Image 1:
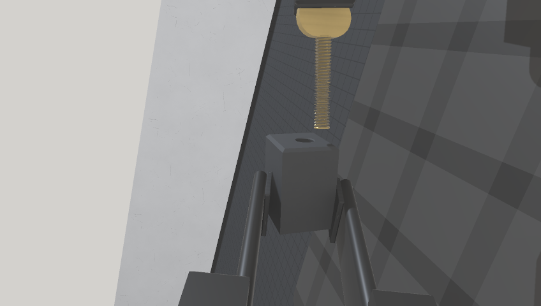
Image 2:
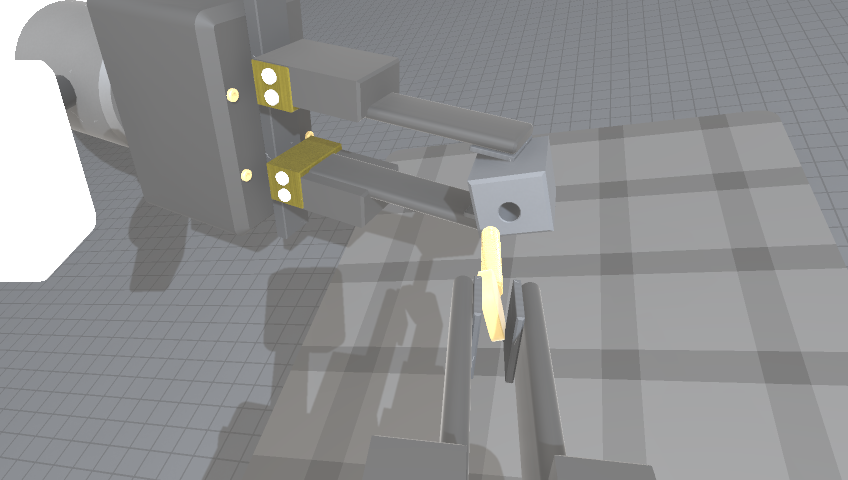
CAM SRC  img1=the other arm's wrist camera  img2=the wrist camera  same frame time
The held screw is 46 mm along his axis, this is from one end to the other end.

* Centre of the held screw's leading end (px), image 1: (321, 128)
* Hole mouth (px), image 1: (305, 140)
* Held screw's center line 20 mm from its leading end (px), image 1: (322, 72)
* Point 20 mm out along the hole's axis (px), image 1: (307, 87)
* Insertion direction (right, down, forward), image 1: [-0.02, 0.96, 0.28]
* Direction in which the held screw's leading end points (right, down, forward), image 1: [0.00, 0.99, 0.15]
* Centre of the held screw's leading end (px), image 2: (490, 233)
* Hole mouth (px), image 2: (509, 212)
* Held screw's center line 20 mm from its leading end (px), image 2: (491, 267)
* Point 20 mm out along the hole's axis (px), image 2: (502, 243)
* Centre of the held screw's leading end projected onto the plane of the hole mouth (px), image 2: (492, 225)
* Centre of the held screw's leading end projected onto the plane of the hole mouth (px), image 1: (320, 143)
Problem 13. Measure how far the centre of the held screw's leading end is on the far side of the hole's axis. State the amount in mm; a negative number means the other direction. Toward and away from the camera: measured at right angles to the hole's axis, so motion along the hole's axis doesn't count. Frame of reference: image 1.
-4.2
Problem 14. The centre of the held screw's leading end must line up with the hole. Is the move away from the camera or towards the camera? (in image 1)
Away
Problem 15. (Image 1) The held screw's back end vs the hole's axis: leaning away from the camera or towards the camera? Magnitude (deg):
7 deg away
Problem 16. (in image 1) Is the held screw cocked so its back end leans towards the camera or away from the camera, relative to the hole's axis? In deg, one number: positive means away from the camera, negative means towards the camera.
+7
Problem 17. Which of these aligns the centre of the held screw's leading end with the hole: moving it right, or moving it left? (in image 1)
Left
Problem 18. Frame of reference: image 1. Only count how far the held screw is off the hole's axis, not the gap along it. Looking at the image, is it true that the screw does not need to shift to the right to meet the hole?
Yes
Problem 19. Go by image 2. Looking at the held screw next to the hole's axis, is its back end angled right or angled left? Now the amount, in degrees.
7 deg right
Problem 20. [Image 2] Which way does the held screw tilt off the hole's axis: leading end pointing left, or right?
Left
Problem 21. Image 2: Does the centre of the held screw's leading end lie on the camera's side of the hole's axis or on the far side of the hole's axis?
Far side
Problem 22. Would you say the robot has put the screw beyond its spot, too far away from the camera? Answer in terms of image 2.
Yes
